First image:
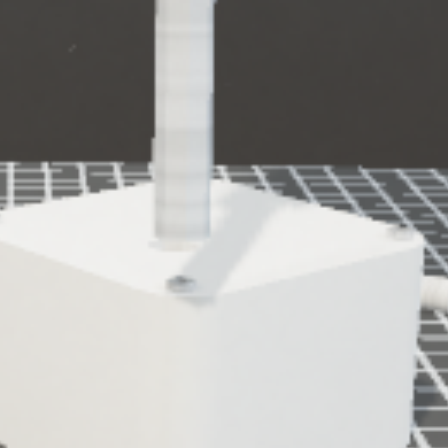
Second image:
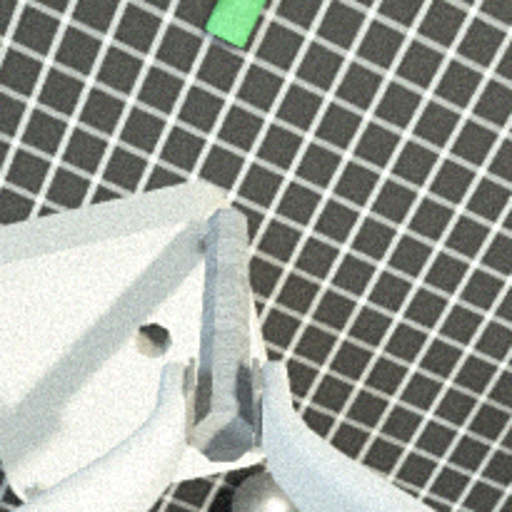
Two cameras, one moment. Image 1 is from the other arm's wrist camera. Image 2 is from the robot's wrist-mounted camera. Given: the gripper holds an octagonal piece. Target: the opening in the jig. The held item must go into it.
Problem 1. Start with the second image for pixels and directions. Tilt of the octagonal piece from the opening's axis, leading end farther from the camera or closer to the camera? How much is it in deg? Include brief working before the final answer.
If it were straight, the octagonal piece would be seen about 15° from end-on
It's seen about 20° from end-on
Its tail end leans 20 - 15 = 5° farther from the camera, so its leading end points closer to the camera
Answer: closer, 5 degrees

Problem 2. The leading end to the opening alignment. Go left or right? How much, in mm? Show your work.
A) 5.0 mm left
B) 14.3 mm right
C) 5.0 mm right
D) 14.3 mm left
Leading end at [227, 226], opening at [152, 340]
Gap along the axis ≈ 10.5 mm
Pushed straight in, it lands at [226, 212]
Its miss has a component of 67.7 px right
Scale that way ≈ 4.73 px/mm
Offset = 67.7 / 4.73 = 14.3 mm
Answer: D

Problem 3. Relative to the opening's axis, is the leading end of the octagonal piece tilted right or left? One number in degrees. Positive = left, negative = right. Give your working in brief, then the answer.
Leading end at [227, 226]
50 mm back along its center line: [225, 336]
If it were straight, that would be at [233, 310]
The difference has a component of 6.3 px left
At about 6.36 px/mm, that's 6.3 / 6.36 = 1.0 mm
Its tail end leans asin(1.0 / 50) = 1° that way, so its leading end points right
Answer: -1

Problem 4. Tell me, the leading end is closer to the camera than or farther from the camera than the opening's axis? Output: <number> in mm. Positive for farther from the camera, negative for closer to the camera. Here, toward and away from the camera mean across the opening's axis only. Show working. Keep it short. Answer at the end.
The second image: leading end at [227, 226], opening at [152, 340]
The first image: leading end at [181, 236], opening at [173, 245]
Let g be the gap along the axis, d the offset away from the second image's camera, and s the offset to the right in the second image
s ≈ 14.3 mm
In the second image it looks -24.5 mm out along the axis: 0.36 g + 0.93 d - 0.08 s = -24.5
In the first image it looks 1.3 mm out along the axis: 0.96 g + 0.24 d - 0.13 s = 1.3
Solving: g = 10.6 mm, d = -29.2 mm
Answer: -29.2
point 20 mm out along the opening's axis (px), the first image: [177, 128]
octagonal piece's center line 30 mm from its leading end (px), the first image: [184, 33]
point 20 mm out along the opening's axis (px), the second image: [148, 376]
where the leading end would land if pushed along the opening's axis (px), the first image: [178, 304]

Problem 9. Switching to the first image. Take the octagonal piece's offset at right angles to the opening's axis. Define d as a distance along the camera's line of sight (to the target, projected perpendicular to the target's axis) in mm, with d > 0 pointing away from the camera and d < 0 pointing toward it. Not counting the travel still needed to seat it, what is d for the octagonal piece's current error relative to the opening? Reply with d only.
-32.6

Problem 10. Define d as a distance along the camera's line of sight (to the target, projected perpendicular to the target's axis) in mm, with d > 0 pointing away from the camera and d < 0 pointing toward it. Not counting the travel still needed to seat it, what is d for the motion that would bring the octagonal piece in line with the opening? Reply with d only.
32.6
